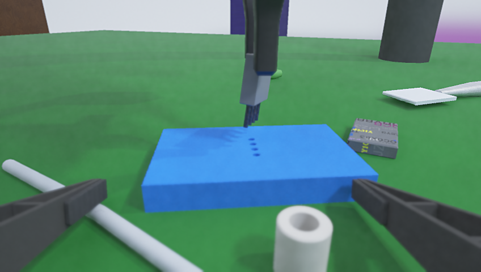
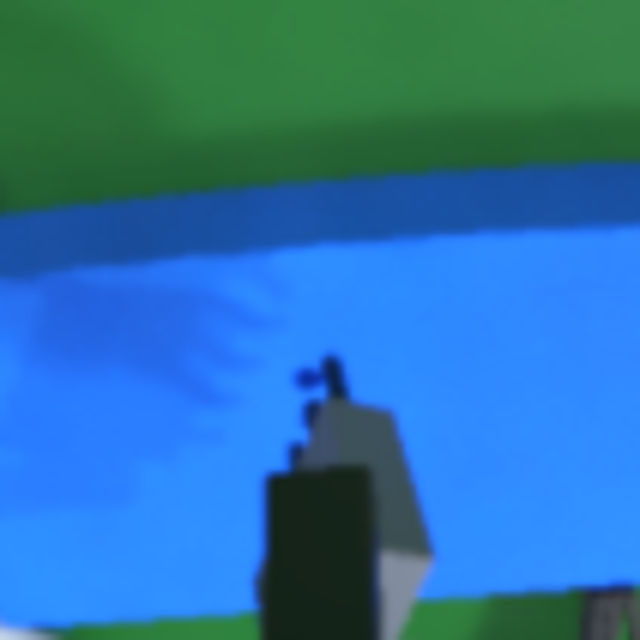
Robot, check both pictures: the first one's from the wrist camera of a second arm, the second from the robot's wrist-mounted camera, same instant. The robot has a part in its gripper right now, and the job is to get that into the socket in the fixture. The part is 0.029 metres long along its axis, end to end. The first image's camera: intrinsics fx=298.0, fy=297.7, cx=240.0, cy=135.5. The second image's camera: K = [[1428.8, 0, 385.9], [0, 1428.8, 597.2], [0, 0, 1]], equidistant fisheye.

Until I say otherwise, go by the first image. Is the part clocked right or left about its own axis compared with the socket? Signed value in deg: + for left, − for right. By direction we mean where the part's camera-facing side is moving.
25

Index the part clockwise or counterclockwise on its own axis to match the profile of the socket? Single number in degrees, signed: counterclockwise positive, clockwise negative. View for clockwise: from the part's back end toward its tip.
25

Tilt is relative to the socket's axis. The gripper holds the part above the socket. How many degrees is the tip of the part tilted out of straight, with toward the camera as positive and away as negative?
+6°

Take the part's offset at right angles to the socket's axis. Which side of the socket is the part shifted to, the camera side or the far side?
The far side, 7.8 mm.

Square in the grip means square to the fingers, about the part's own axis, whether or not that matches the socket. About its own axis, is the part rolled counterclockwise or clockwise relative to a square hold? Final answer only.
clockwise

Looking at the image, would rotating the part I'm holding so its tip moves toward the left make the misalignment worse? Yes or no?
Yes

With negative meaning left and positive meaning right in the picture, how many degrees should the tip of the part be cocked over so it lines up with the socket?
7°
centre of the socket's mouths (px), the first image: (253, 146)
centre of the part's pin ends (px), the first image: (250, 123)
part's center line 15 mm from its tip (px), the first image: (256, 88)
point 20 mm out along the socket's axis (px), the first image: (254, 99)
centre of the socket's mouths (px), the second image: (315, 437)
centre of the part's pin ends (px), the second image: (304, 428)
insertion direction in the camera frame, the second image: [-0.04, -0.77, 0.64]
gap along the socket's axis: 7.1 mm
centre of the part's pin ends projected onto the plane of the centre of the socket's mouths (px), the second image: (304, 378)
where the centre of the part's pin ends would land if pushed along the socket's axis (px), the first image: (250, 138)

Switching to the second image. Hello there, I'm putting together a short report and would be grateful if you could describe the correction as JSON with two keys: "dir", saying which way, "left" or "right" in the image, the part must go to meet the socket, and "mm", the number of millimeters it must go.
{"dir": "right", "mm": 1.0}

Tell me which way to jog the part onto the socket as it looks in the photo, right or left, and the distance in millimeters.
Right, 1.0 millimeters
